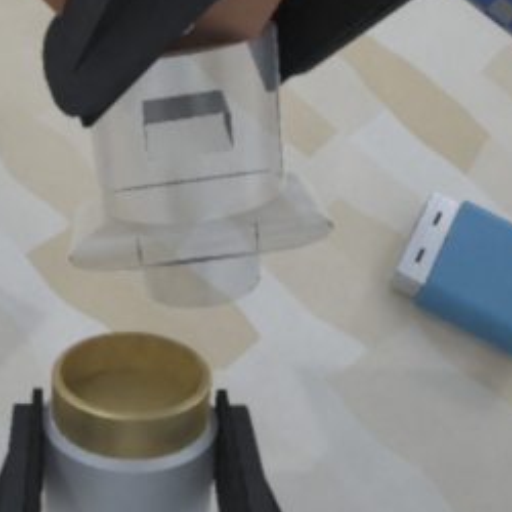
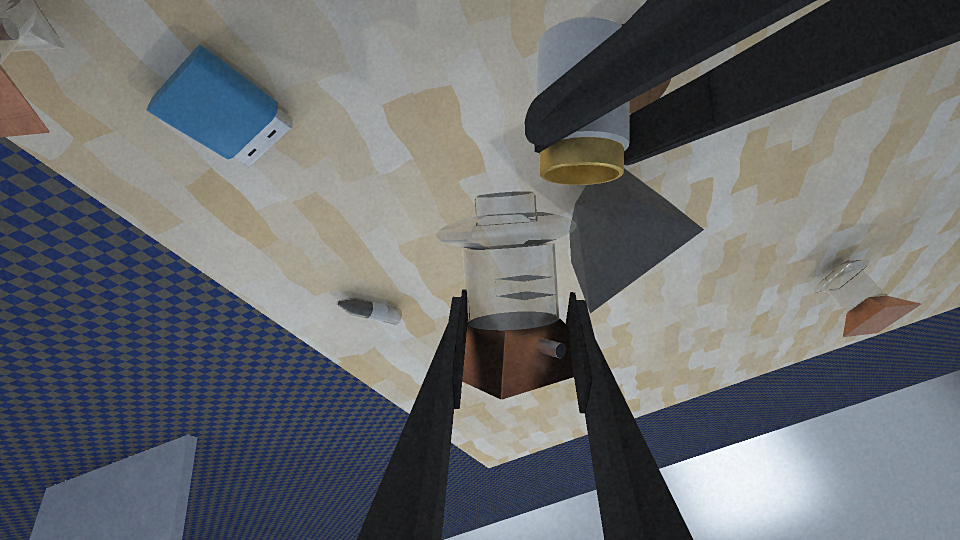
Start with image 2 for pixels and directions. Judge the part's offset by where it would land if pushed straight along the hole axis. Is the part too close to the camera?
No.
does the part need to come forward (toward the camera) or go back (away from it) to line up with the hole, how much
forward, 9.5 mm
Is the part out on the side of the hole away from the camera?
Yes
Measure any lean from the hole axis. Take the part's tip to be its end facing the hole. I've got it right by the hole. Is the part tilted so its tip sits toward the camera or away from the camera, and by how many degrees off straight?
Tip toward the camera, 9°
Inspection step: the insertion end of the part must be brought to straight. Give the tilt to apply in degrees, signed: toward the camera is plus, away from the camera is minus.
-9°
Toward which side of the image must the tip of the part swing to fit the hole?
Right
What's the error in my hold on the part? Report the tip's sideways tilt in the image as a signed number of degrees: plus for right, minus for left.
-5°
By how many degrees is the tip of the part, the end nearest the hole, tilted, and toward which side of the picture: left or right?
5° to the left
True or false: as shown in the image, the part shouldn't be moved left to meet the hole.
True
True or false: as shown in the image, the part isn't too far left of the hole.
False
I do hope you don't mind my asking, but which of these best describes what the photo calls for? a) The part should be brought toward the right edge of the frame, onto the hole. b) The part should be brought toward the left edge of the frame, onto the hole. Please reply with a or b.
a
